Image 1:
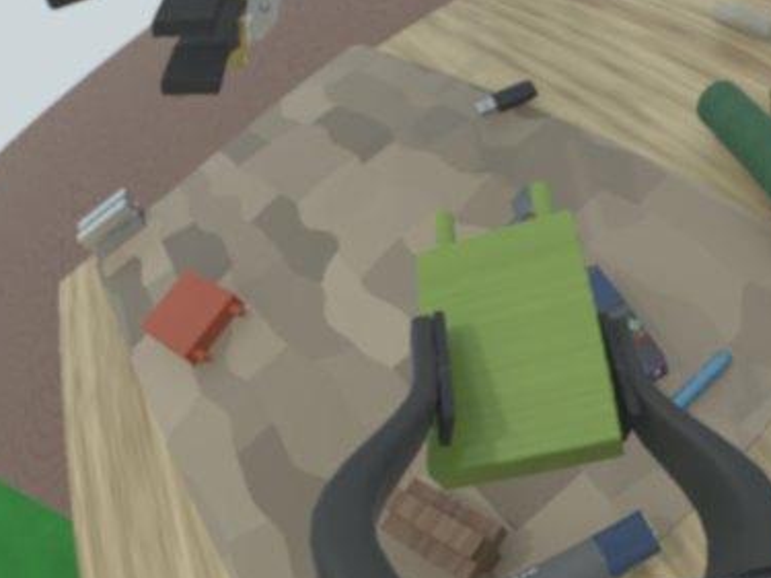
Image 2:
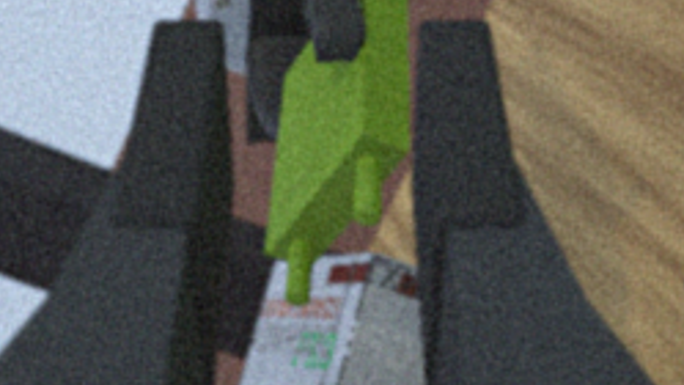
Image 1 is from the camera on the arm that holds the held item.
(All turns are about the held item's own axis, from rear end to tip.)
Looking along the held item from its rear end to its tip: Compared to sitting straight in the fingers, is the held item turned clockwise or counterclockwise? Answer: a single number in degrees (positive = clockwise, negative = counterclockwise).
-25.9
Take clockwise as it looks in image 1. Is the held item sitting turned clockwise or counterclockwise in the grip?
Counterclockwise
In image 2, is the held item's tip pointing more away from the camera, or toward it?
Toward
